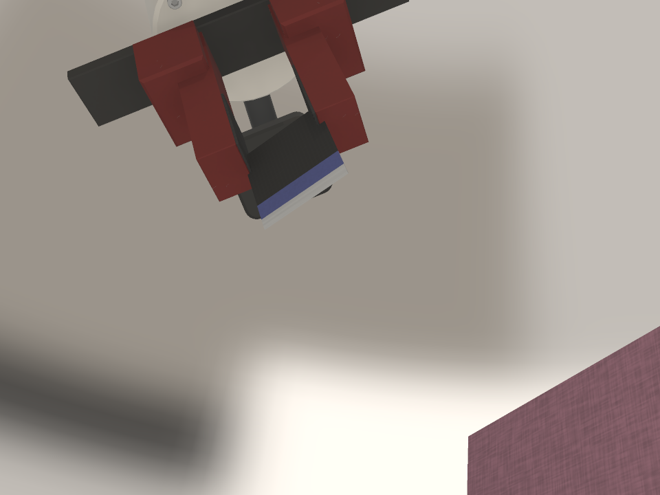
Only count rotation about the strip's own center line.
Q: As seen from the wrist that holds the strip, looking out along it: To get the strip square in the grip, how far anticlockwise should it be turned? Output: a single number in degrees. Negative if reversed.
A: +17

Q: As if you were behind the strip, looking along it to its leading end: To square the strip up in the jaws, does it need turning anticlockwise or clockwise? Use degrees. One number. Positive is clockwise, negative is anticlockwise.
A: -17

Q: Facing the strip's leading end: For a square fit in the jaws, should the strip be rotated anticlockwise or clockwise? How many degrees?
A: 17 degrees clockwise
